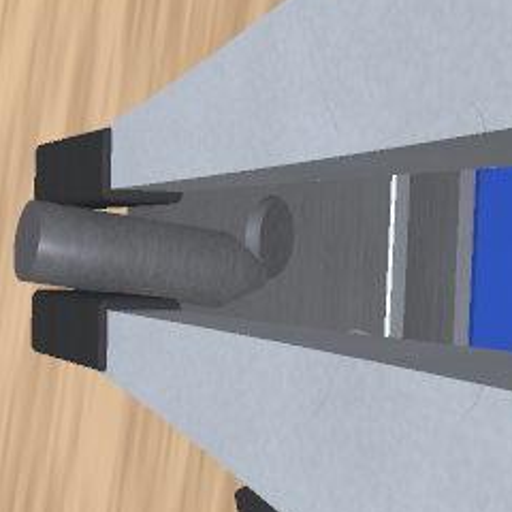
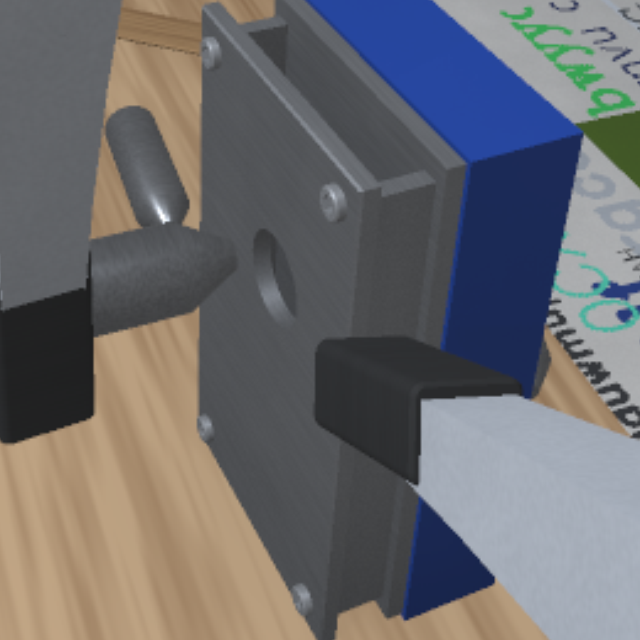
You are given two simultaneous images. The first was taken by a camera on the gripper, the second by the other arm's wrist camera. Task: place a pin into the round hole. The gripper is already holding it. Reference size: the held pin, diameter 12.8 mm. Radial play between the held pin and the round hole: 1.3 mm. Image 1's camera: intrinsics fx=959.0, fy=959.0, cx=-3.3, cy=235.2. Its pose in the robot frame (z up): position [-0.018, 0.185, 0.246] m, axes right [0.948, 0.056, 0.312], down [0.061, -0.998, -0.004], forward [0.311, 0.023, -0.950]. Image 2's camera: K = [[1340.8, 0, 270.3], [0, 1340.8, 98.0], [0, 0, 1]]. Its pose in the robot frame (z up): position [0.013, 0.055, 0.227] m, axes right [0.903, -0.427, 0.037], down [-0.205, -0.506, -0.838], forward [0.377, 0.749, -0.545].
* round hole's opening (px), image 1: x=268, y=237
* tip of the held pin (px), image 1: x=260, y=275
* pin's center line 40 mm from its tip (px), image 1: x=34, y=241
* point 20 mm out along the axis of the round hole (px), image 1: x=171, y=230
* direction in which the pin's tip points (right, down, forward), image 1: [0.95, 0.14, 0.27]
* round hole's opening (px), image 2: x=274, y=278
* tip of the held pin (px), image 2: x=233, y=254
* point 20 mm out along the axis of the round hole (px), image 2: x=149, y=314
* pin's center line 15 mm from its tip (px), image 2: x=127, y=279
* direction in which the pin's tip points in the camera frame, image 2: [0.94, -0.20, 0.29]
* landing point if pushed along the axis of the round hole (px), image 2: x=299, y=236
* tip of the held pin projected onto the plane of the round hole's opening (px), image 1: x=312, y=278
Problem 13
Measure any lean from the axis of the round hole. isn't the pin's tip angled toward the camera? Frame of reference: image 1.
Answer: yes
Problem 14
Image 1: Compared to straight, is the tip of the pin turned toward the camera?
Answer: Yes
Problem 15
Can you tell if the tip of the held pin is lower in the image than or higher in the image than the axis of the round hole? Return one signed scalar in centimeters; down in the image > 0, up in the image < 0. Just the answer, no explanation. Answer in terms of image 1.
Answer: 0.7
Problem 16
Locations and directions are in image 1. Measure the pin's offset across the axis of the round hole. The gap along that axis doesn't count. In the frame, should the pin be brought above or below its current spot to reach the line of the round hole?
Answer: Above
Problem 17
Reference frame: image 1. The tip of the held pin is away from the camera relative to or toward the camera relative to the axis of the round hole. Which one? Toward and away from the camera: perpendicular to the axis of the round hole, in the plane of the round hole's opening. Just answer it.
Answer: toward
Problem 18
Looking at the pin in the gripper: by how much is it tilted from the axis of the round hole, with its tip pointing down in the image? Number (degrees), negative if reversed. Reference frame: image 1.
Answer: 5
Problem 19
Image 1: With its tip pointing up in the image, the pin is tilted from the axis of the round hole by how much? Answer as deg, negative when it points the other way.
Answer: -5
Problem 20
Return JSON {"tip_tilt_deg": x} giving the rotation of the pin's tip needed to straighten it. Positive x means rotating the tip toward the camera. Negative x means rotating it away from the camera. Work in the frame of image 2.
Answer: {"tip_tilt_deg": -5}
